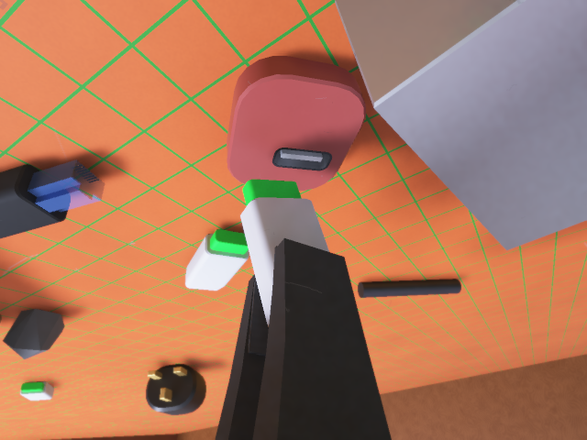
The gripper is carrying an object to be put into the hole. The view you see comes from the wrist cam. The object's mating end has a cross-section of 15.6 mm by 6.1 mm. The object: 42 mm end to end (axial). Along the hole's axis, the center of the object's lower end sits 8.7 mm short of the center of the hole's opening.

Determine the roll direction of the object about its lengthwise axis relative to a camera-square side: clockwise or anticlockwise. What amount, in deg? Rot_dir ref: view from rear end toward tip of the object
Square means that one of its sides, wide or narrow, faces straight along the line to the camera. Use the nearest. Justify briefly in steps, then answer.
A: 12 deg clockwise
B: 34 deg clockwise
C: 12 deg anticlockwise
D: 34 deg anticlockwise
Across its tip, its midline runs from (244, 184) to (293, 187)
Square to the camera, that would run from (243, 194) to (296, 178)
So it's rolled about 34° clockwise
Answer: B
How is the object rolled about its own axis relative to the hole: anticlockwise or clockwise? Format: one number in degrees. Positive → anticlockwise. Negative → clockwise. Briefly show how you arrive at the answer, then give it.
Across its tip, its midline runs from (244, 184) to (293, 187)
Matched to the hole, that would run from (242, 188) to (295, 183)
So it's rolled about 12° clockwise
Answer: -12
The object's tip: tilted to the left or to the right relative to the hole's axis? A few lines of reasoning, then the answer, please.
Tip at (269, 186)
10 mm back along its center line: (279, 216)
If it were straight, that would be at (272, 215)
The difference has a component of 5.8 px to the right
At about 3.77 px/mm, that's 5.8 / 3.77 = 1.5 mm
Its rear end leans asin(1.5 / 10) = 9° that way, so its tip points to the left
Answer: Left
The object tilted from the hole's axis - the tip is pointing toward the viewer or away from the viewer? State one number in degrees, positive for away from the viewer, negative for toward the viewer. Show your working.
If it were straight, the object would be seen about 51° from end-on
It's seen about 59° from end-on
Its rear end leans 59 - 51 = 8° away from the viewer, so its tip points toward the viewer
Answer: -8
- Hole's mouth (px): (302, 159)
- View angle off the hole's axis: 47 deg
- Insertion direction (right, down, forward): [-0.12, -0.83, 0.55]
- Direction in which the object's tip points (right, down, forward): [-0.28, -0.87, 0.41]
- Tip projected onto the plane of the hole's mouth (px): (267, 162)
